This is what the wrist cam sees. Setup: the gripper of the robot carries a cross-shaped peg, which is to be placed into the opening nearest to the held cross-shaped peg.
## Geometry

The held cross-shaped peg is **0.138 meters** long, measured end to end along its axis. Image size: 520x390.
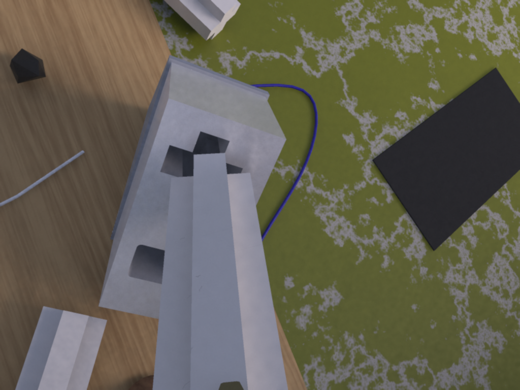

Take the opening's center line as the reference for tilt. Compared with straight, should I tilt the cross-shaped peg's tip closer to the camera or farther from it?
Farther from the camera.

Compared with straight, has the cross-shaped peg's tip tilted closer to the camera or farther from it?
Closer to the camera.

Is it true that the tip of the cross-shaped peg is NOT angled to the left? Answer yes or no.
yes

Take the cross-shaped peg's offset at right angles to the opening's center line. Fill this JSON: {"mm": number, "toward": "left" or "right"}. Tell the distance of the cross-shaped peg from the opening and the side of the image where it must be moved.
{"mm": 3.9, "toward": "left"}

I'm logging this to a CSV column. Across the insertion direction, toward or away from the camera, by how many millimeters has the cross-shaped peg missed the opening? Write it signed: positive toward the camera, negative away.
-5.1

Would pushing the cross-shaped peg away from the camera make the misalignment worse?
Yes

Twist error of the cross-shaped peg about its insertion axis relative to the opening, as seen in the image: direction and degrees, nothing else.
counterclockwise 24°

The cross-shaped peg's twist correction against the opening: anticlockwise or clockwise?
The twist correction is clockwise.

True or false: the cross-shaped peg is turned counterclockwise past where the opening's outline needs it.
True
